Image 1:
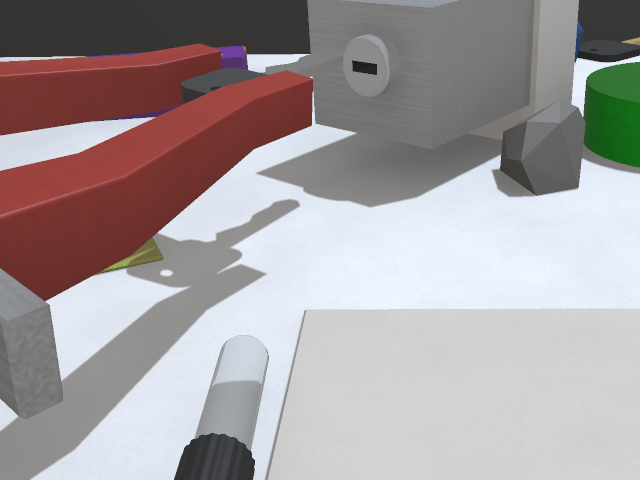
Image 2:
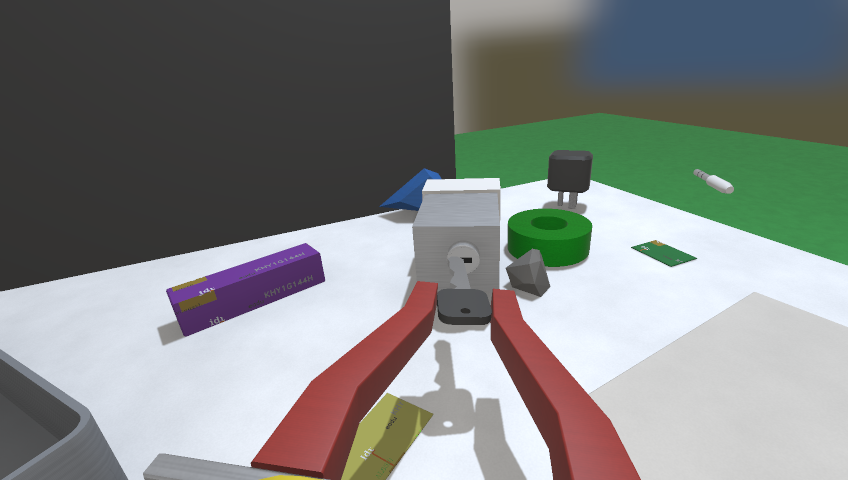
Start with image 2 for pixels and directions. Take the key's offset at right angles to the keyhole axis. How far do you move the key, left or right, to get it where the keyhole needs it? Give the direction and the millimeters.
4.8 mm right
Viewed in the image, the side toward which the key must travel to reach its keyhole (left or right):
Right
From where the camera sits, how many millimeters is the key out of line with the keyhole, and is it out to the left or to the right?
4.8 mm, to the left
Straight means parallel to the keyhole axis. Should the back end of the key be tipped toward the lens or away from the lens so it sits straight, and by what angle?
Away from the lens, 2°
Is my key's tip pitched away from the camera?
Yes.
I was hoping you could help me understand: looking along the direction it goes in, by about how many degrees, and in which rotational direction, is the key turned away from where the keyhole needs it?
6° clockwise
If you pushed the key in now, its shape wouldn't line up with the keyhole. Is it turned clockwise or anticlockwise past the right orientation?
It's turned clockwise past it.
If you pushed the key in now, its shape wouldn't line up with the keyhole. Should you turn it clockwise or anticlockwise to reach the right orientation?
Turn it anticlockwise.
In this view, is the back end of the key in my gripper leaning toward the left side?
No
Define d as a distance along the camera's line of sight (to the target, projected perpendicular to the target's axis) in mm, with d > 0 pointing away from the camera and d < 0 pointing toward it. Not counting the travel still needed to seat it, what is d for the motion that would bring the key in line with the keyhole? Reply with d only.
3.9
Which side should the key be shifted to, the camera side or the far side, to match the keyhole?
The far side, 3.9 mm.
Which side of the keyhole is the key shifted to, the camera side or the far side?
The camera side, 3.9 mm.
